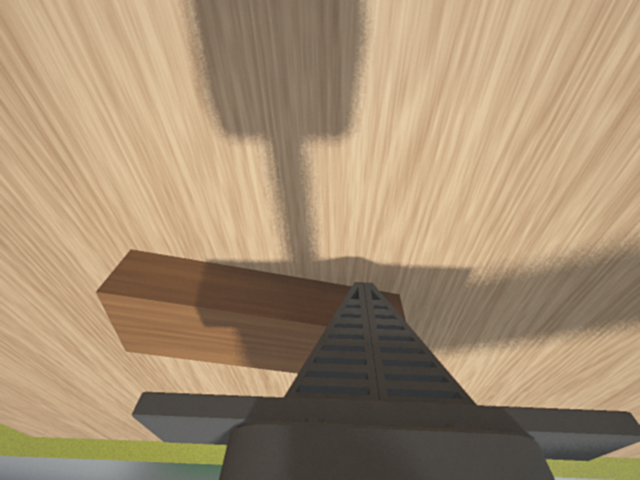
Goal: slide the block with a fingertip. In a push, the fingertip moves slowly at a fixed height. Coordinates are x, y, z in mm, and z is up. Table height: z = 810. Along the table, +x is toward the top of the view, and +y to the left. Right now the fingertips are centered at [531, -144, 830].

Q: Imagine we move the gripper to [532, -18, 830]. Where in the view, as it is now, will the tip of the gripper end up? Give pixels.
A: [59, 278]

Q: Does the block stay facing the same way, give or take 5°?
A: Yes.

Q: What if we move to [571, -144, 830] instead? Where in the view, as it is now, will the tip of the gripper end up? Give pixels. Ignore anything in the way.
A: [374, 207]

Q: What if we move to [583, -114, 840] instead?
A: [268, 187]
